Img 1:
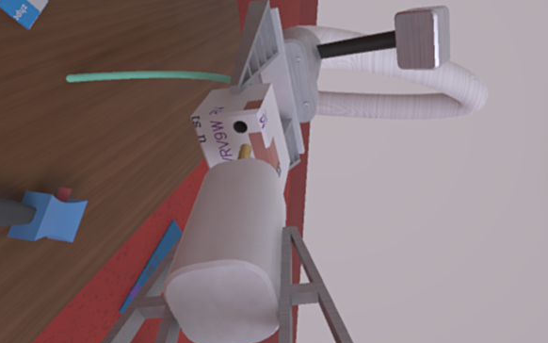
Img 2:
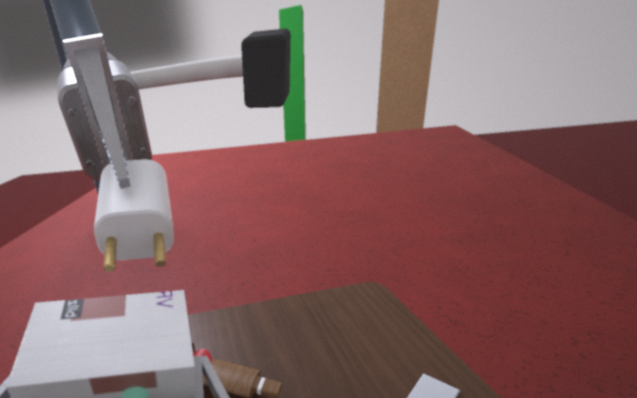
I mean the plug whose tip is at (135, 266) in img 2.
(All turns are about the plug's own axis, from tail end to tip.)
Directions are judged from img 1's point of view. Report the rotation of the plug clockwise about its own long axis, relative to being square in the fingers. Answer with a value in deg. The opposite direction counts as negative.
-6
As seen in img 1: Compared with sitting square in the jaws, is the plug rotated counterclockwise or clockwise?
Counterclockwise
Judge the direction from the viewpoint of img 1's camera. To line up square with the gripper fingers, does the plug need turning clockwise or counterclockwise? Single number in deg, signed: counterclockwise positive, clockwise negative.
-6
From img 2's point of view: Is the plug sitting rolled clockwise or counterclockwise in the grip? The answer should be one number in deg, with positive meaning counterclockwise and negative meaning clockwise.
-6
